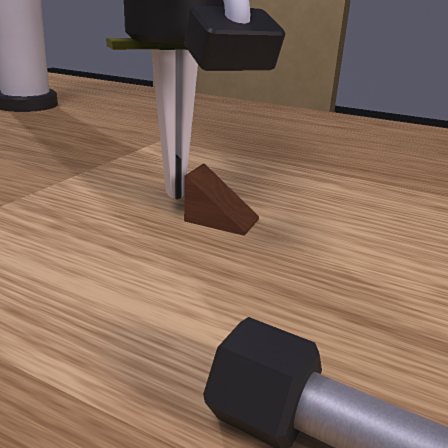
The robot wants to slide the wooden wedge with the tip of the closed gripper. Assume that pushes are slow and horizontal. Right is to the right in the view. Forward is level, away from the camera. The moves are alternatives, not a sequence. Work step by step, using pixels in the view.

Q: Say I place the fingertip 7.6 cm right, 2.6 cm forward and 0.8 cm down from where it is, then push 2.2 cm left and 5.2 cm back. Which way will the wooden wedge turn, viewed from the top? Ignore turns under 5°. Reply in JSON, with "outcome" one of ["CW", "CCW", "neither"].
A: Center of mass: (214, 203)
Path: (262, 195) to (239, 219)
Looking along the push, its line passes 2.4 cm left of the center of mass.
Pushing on the left turns it clockwise.
Answer: {"outcome": "CW"}

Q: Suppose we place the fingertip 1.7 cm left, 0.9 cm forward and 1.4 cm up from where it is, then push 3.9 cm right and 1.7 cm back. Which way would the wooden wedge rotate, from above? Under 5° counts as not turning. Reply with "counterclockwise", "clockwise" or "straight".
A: Center of mass: (214, 203)
Path: (155, 175) to (200, 184)
The line of the push goes through the center of mass.
That leaves almost no lever to turn it.
Answer: straight
